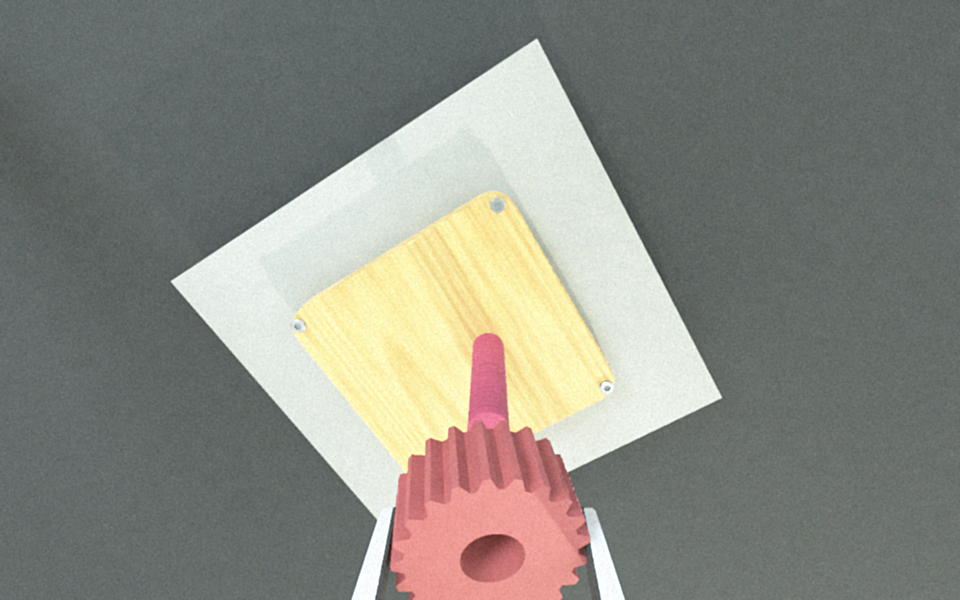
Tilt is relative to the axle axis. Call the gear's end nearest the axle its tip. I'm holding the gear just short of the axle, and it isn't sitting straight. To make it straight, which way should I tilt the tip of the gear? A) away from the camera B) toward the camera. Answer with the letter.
A

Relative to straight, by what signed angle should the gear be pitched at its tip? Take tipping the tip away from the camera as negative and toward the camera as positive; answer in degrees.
-2°

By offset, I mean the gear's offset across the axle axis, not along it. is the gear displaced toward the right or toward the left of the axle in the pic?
toward the left

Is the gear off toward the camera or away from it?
toward

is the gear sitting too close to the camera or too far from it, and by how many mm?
too close to the camera, 5.3 mm

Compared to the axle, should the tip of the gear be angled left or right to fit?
Right.

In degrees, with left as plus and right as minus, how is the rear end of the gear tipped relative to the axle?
-7°

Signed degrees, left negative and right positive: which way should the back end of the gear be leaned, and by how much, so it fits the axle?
-7°
